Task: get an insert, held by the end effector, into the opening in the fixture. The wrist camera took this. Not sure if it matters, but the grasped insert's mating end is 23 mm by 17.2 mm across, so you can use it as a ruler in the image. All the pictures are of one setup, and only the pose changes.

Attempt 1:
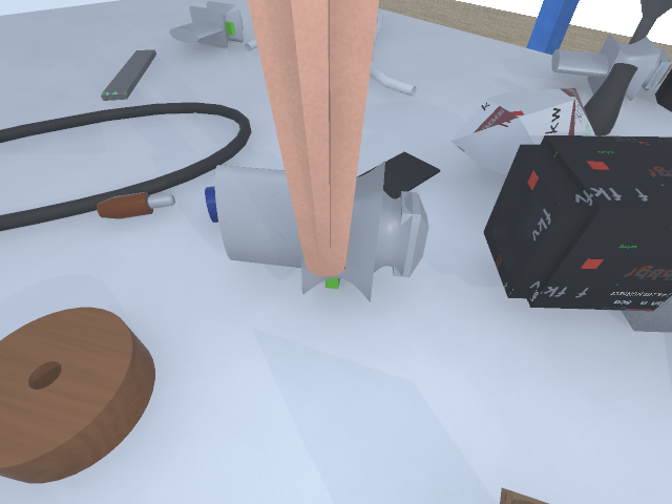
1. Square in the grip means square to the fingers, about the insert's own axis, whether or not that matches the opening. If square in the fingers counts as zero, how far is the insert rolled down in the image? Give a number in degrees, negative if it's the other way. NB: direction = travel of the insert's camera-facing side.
-13.7

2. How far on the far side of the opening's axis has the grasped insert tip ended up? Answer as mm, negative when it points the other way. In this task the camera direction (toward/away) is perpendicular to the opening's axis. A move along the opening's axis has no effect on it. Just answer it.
+5.0

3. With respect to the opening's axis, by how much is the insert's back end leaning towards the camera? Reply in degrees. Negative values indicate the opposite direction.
-4.5

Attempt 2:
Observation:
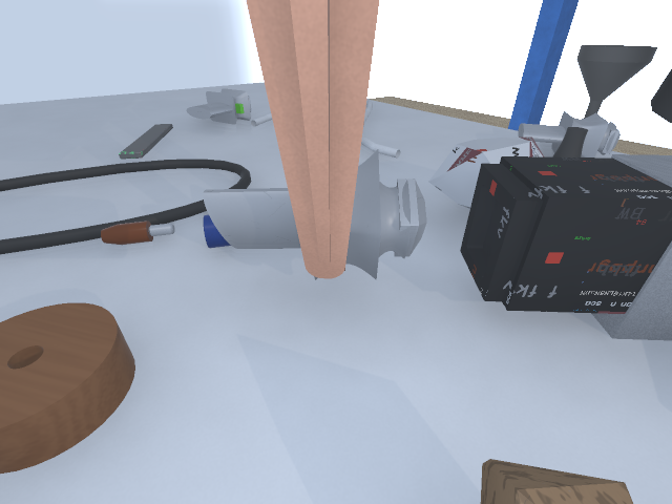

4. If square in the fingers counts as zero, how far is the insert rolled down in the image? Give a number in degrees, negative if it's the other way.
+18.8

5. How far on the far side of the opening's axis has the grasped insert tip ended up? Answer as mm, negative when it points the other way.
-1.5

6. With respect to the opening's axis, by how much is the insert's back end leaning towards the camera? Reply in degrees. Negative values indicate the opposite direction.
-2.2

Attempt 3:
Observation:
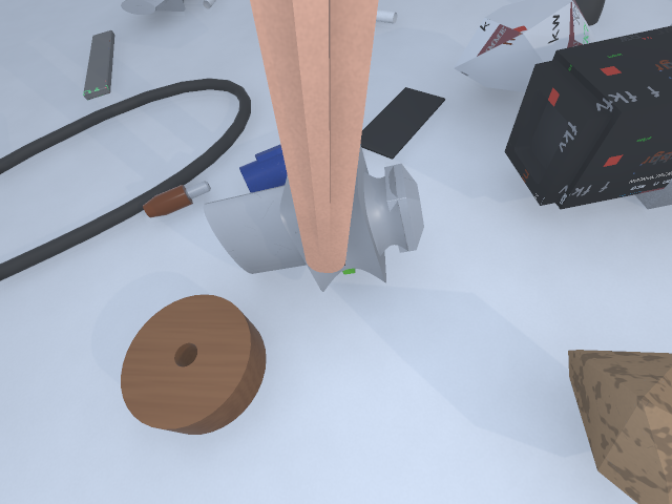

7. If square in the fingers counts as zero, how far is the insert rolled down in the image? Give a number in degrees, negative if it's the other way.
+1.3

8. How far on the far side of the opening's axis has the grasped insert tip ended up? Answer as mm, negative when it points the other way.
-13.2

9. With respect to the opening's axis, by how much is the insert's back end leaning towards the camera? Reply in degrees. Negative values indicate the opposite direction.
-12.9

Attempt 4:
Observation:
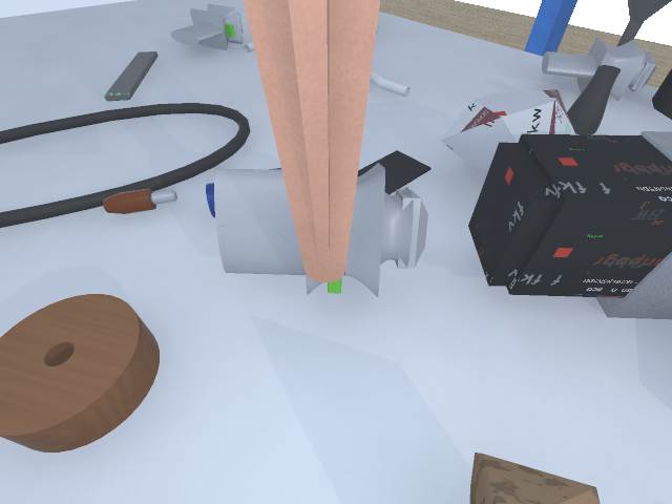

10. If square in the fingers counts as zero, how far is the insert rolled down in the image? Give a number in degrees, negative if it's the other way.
-27.7

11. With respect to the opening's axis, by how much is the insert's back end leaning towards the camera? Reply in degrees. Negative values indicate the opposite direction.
0.0

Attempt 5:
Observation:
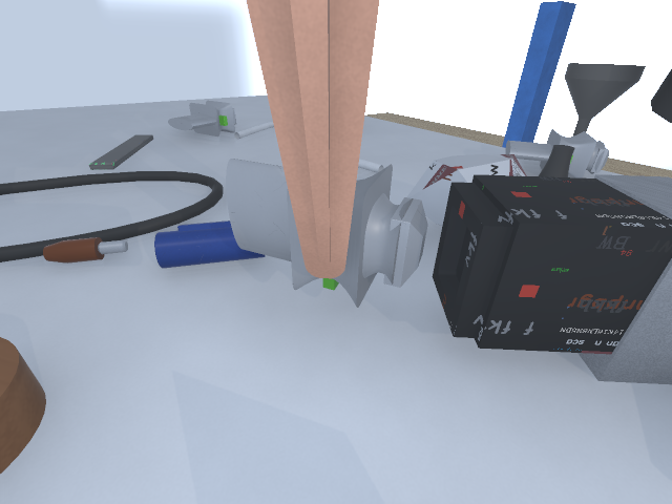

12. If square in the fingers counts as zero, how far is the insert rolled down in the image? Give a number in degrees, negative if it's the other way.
-15.1

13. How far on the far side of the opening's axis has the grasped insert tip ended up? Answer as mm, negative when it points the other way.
+1.8

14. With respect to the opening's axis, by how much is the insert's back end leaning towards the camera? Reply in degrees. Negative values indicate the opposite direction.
-17.2

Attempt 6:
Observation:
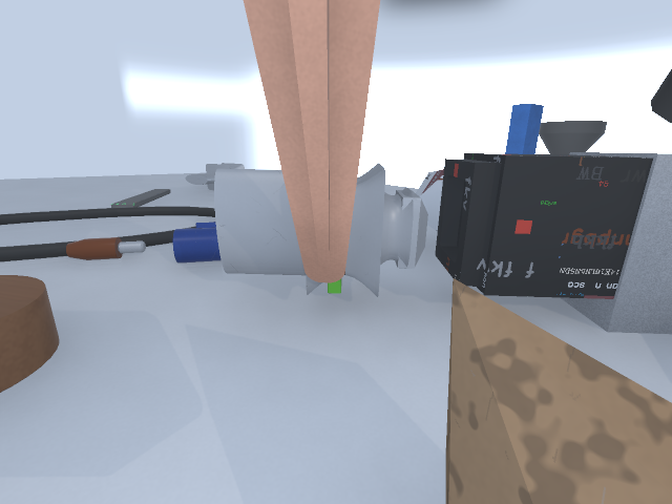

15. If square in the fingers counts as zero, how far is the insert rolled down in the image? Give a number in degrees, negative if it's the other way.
-28.2

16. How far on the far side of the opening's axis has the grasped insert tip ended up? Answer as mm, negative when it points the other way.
+0.8

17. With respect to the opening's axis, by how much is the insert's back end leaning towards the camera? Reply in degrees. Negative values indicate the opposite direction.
0.0

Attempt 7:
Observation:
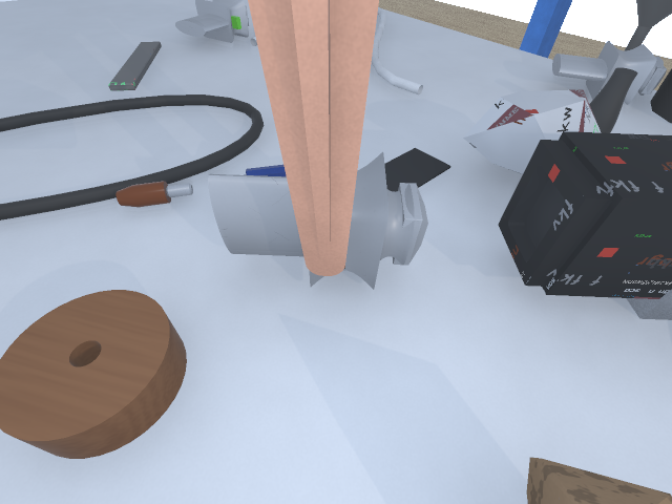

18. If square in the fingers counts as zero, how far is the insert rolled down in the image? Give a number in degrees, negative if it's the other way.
+4.3

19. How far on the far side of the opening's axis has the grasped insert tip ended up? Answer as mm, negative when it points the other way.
+4.6

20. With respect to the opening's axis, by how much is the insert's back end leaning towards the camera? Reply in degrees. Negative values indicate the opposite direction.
0.0

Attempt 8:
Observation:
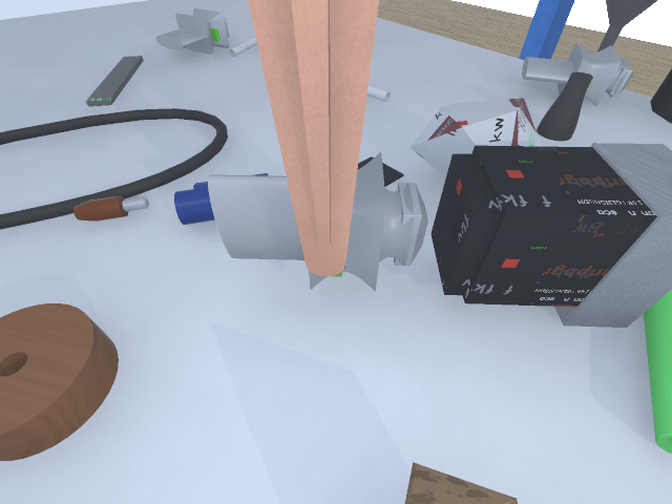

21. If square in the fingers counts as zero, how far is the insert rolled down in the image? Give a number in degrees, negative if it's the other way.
0.0

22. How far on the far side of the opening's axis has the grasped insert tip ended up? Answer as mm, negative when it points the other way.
0.0

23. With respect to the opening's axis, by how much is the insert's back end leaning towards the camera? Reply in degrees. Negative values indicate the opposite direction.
0.0
